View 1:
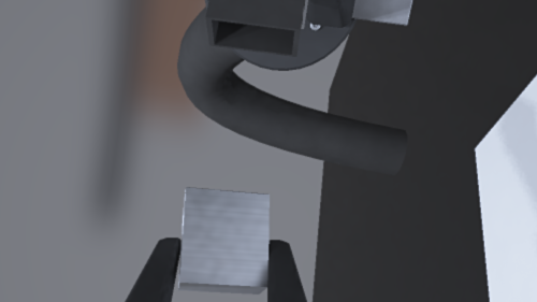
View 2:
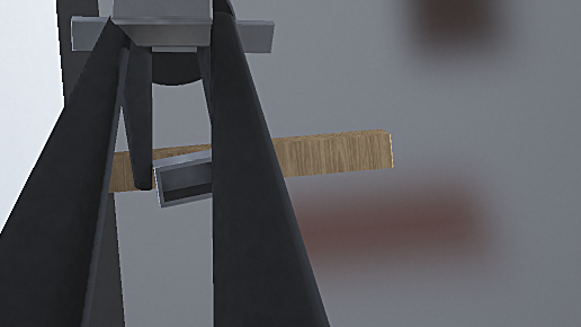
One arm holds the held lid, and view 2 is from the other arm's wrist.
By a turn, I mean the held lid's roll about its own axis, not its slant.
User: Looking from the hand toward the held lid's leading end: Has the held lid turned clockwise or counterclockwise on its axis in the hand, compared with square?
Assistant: Clockwise
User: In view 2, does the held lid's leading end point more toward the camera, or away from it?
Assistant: Toward
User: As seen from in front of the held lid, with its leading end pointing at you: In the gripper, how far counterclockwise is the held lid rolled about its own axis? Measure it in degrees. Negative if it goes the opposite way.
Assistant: 10
